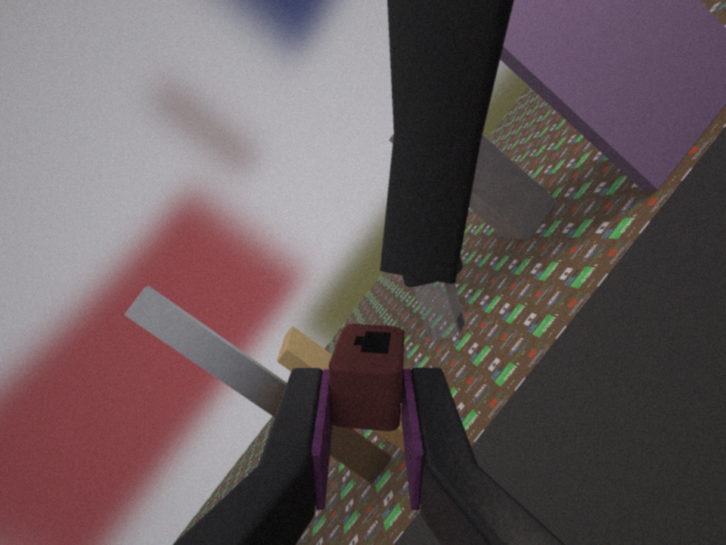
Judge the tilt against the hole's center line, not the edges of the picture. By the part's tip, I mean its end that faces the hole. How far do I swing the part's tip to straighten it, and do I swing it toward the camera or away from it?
11°, away from the camera
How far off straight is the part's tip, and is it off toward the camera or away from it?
11°, toward the camera
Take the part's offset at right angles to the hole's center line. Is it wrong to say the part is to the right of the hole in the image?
No
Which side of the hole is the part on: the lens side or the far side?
the far side
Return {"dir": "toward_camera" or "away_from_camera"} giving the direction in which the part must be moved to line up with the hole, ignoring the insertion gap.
{"dir": "toward_camera"}
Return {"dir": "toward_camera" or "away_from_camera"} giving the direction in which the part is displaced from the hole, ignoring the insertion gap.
{"dir": "away_from_camera"}
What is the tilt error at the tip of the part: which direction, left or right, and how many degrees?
Right, 19°
